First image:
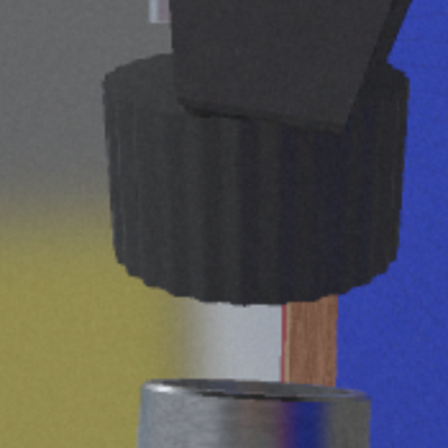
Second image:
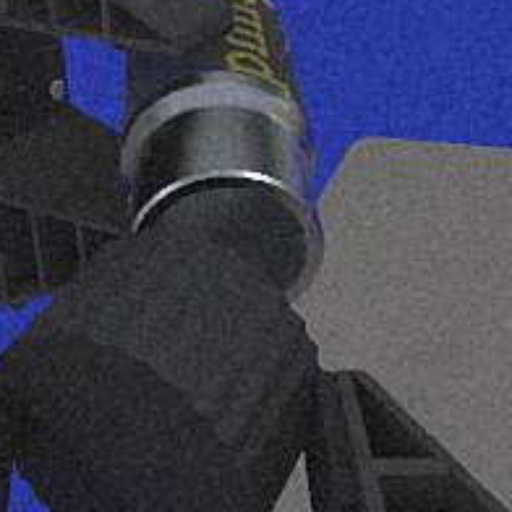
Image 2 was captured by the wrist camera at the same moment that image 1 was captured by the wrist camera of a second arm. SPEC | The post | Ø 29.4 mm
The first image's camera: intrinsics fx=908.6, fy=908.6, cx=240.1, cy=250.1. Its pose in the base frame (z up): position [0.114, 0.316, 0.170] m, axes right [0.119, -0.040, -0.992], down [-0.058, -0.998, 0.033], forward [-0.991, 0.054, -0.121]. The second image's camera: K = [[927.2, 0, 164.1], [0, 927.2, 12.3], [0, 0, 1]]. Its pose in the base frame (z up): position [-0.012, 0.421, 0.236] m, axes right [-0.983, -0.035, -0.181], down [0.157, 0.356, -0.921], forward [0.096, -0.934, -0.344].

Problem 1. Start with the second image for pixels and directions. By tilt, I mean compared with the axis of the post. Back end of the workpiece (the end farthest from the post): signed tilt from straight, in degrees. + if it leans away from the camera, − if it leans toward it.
-4°
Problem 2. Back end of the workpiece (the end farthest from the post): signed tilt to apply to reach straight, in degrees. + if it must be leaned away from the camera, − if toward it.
4°
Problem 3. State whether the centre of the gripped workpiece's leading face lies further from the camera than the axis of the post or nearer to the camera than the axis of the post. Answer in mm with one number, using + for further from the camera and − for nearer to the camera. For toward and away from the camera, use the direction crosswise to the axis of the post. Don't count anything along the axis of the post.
-1.1
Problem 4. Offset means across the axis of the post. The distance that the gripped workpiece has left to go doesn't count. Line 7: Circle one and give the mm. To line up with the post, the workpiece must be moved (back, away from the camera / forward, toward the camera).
Back, away from the camera, 1.1 mm
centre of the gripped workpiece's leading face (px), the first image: (255, 240)
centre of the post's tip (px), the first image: (255, 386)
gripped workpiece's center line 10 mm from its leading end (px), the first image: (255, 164)
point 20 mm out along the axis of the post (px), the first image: (263, 231)
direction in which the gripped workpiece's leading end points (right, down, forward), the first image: [0.01, 0.91, 0.41]
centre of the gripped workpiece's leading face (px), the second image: (197, 343)
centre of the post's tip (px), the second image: (226, 253)
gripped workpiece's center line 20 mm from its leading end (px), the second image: (115, 458)
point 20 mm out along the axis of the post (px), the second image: (236, 358)
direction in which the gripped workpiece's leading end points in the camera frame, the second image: [0.49, -0.36, 0.79]
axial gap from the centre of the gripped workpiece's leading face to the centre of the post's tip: 18.2 mm
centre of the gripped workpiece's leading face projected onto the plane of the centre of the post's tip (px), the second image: (192, 250)
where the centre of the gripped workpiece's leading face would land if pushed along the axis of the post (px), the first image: (247, 388)
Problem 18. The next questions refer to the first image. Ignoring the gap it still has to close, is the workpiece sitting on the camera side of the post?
Yes
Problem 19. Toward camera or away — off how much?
4.9 mm toward the camera.
